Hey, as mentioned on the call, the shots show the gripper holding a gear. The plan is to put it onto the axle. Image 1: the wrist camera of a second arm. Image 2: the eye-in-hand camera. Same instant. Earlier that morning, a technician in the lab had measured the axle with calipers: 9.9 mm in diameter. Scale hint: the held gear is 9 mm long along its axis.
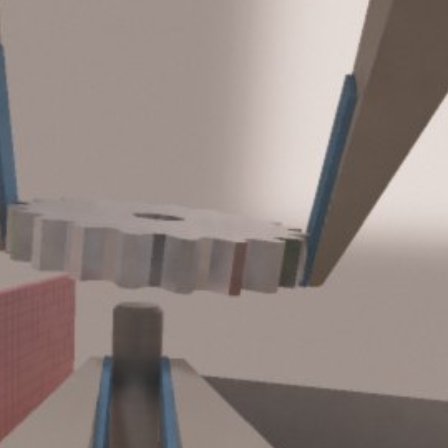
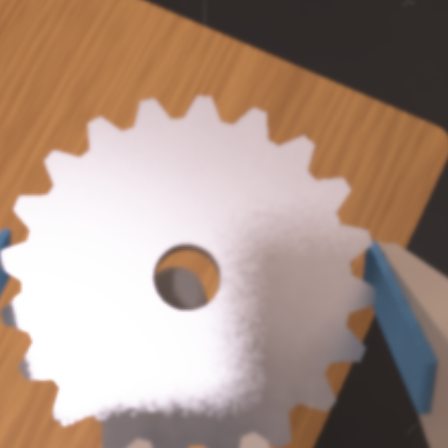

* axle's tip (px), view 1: [138, 304]
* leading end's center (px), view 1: [153, 261]
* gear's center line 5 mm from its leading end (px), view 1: [155, 235]
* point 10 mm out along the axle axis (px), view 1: [140, 252]
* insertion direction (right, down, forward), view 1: [-0.02, 0.98, 0.21]
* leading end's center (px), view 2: [186, 282]
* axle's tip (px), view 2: [175, 294]
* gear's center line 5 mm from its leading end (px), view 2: [186, 279]
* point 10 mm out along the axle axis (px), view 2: [169, 284]
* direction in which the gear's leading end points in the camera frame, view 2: [0.02, 0.16, 0.99]
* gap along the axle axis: 8.4 mm
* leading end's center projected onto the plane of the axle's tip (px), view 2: [190, 291]
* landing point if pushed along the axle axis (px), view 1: [151, 304]
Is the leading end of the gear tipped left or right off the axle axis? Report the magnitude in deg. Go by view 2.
4.3° left
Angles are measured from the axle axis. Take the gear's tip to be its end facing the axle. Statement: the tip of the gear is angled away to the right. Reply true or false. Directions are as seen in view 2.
false
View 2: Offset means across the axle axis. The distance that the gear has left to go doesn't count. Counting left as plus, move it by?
2.5 mm
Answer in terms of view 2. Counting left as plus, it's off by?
-2.5 mm
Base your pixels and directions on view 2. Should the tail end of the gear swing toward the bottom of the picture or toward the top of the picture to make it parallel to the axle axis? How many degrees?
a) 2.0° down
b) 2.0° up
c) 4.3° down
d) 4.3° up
d
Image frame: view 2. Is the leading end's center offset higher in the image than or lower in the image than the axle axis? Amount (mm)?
0.4 mm higher
